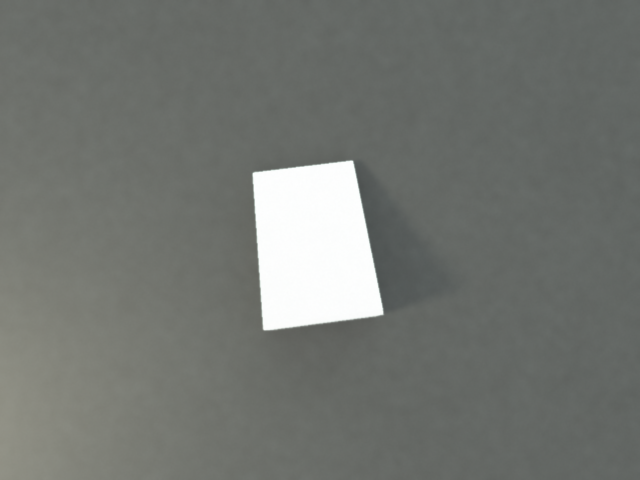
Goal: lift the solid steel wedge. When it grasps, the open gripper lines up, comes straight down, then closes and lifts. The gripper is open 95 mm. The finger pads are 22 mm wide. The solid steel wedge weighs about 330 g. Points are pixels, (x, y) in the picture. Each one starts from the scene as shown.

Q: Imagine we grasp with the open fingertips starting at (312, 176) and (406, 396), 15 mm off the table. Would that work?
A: No.

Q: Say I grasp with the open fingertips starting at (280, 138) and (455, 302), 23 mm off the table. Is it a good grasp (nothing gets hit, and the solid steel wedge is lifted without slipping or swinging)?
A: No
